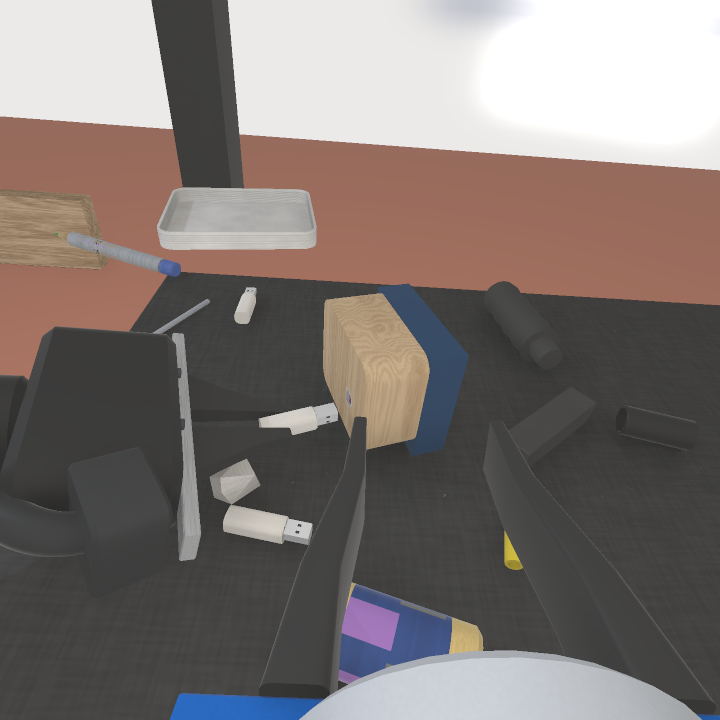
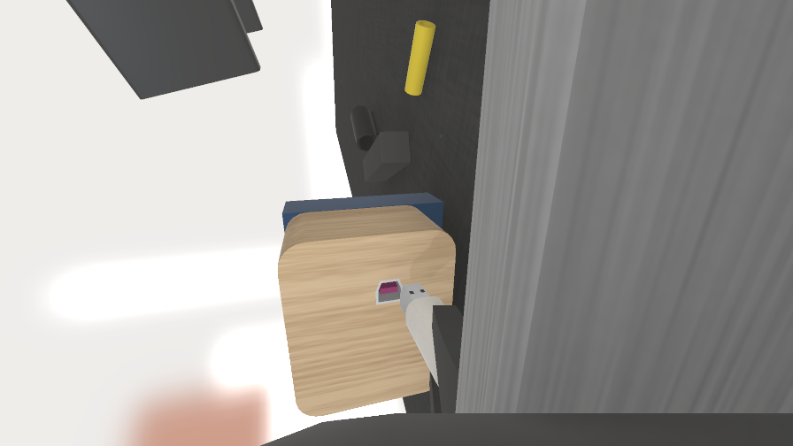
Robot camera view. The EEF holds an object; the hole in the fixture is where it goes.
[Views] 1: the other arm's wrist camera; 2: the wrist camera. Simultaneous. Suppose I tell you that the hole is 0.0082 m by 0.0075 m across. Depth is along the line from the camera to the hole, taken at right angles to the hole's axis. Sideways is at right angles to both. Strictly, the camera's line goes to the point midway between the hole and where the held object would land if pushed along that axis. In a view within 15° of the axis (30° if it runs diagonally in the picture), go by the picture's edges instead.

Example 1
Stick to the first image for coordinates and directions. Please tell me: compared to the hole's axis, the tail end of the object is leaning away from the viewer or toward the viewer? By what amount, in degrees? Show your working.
If it were straight, the object would be seen about 77° from end-on
It's seen about 74° from end-on
Its tail end leans 77 - 74 = 3° toward the viewer, so its leading end points away from the viewer
=> Toward, 3 deg
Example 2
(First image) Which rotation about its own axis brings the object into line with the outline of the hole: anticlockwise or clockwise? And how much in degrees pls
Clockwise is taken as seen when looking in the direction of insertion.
0 deg
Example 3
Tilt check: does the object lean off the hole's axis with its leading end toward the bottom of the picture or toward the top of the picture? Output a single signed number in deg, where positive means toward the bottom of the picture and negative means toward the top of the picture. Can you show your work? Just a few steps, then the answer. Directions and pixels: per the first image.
Leading end at [335, 412]
30 mm back along its center line: [281, 425]
If it were straight, that would be at [280, 423]
The difference has a component of 2.6 px toward the bottom of the picture
At about 1.94 px/mm, that's 2.6 / 1.94 = 1.3 mm
Its tail end leans asin(1.3 / 30) = 2° that way, so its leading end points toward the top of the picture
=> -2
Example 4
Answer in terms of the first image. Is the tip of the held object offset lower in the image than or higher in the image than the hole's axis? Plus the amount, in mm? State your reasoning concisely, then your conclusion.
Leading end at [335, 412], hole at [348, 398]
Gap along the axis ≈ 7.9 mm
Pushed straight in, it lands at [349, 409]
Its miss has a component of 11.0 px toward the bottom of the picture
Scale that way ≈ 1.85 px/mm
Offset = 11.0 / 1.85 = 5.9 mm
=> Lower, 5.9 mm
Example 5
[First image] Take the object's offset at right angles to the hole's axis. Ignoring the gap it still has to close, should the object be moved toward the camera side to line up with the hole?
Yes
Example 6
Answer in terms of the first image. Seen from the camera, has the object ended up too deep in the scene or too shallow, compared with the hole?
Too deep
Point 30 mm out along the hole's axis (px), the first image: [294, 408]
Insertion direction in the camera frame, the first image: [0.94, -0.15, 0.30]
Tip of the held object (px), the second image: [411, 293]
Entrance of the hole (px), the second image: [389, 291]
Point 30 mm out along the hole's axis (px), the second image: [416, 350]
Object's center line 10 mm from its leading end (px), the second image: [421, 309]
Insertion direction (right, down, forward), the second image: [-0.26, -0.31, 0.91]
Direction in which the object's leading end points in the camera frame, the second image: [-0.26, -0.25, 0.93]
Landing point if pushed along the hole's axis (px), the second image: [404, 282]
